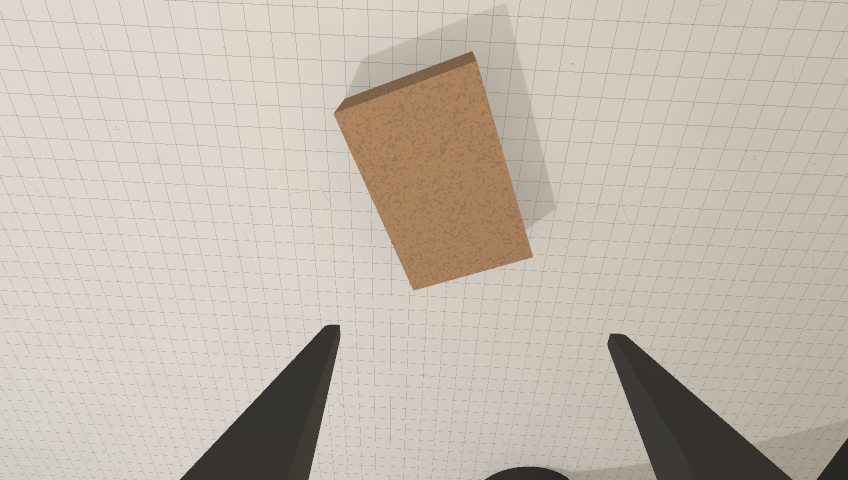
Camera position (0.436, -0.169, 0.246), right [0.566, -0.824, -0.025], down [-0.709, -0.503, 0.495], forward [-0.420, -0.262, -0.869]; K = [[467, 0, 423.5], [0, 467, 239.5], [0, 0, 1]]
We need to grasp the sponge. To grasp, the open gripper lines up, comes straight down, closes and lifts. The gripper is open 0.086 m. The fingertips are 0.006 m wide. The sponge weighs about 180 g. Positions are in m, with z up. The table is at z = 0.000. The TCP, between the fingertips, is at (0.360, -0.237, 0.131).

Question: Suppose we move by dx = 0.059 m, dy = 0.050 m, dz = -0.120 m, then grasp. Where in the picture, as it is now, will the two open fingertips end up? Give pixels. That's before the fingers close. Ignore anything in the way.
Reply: (355, 29) and (541, 34)

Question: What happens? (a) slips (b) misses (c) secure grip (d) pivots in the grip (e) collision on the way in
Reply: b

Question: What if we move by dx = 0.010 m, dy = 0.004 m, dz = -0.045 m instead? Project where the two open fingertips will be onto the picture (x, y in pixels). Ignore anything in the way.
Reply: (365, 234) and (584, 240)

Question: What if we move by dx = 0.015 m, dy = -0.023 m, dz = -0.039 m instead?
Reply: (428, 266) and (647, 273)

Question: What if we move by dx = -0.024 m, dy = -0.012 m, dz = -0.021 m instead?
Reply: (345, 347) and (567, 354)

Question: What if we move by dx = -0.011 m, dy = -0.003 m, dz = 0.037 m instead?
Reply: (303, 452) and (631, 464)

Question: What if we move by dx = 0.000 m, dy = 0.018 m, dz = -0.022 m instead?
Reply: (306, 264) and (551, 272)

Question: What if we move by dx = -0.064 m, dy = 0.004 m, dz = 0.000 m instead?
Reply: (246, 431) and (474, 439)

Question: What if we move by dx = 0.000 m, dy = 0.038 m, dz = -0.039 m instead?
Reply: (269, 214) and (500, 221)

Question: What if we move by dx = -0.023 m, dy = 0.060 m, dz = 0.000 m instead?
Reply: (135, 290) and (413, 298)
